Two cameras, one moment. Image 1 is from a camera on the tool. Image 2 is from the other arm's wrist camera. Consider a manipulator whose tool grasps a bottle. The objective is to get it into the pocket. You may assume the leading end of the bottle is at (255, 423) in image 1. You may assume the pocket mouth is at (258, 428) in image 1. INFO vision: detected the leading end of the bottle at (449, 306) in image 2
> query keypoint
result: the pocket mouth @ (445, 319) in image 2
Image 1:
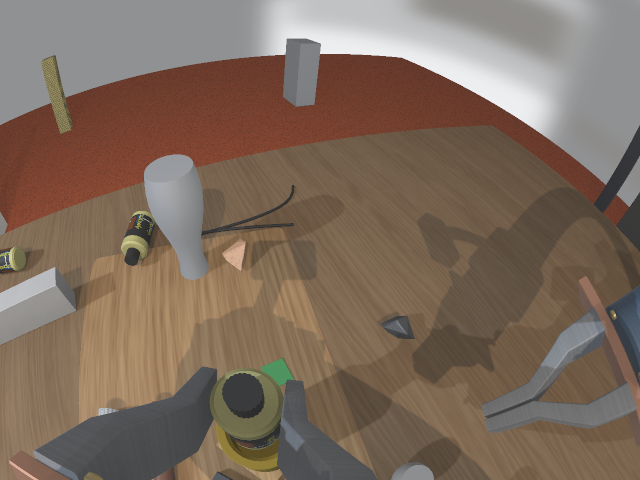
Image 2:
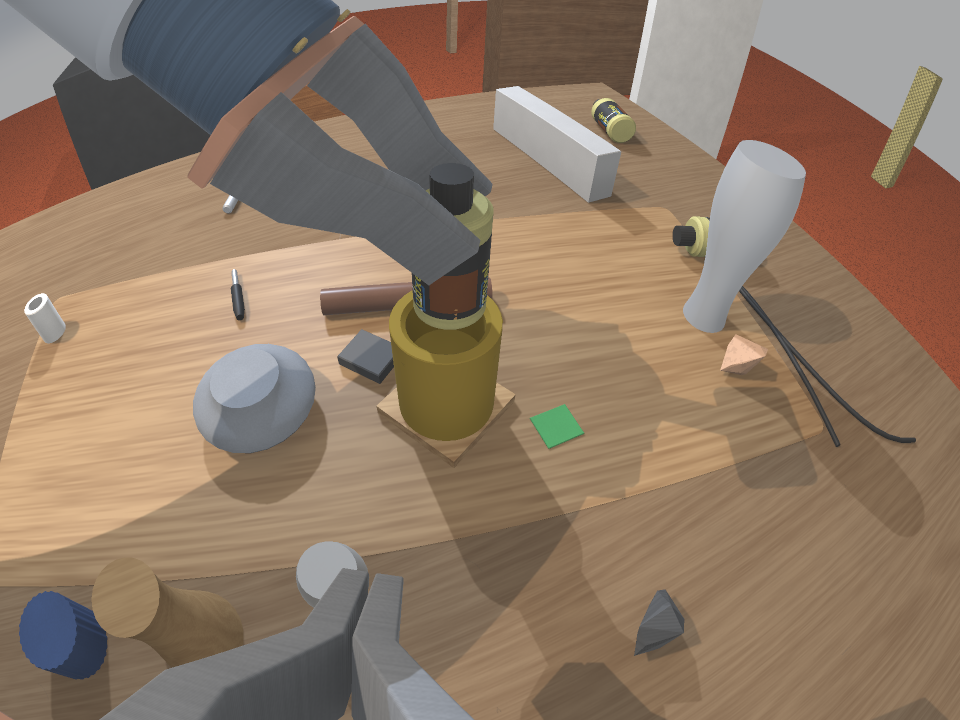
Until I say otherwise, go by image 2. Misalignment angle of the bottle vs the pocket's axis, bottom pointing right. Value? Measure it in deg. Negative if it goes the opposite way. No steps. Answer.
0

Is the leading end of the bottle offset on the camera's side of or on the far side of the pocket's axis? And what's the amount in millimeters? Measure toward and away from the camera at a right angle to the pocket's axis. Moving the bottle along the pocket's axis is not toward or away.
Far side, 1 mm

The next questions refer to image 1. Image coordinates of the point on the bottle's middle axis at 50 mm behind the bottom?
(245, 399)

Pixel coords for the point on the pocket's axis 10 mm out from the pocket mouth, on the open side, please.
(257, 425)

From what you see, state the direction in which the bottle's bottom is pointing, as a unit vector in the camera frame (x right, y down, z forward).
[-0.10, 0.68, 0.73]

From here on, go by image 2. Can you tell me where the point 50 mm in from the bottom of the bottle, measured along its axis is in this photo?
(451, 201)

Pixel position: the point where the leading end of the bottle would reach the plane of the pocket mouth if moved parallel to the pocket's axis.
(449, 317)

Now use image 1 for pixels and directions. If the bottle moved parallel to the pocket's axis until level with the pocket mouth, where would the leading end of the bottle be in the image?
(256, 425)

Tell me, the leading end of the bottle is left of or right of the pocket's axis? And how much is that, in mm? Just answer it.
Left, 1 mm
